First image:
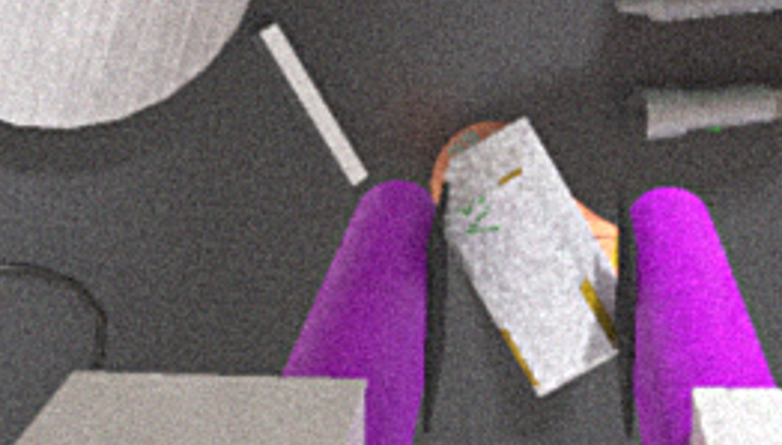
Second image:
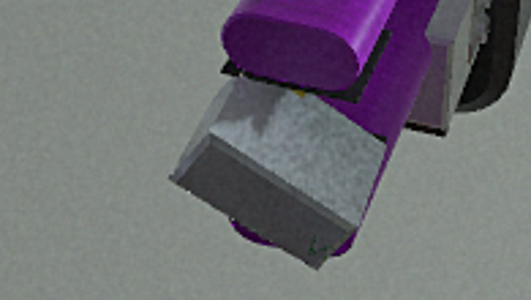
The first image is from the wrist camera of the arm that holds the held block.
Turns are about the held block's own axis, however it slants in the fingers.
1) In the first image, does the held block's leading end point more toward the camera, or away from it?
away
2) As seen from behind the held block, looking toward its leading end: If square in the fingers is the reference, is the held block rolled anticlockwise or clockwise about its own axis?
anticlockwise
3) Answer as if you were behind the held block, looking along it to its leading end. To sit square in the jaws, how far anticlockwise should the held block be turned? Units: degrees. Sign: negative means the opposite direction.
-31
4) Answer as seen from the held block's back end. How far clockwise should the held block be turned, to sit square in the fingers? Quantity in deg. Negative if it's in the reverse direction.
31
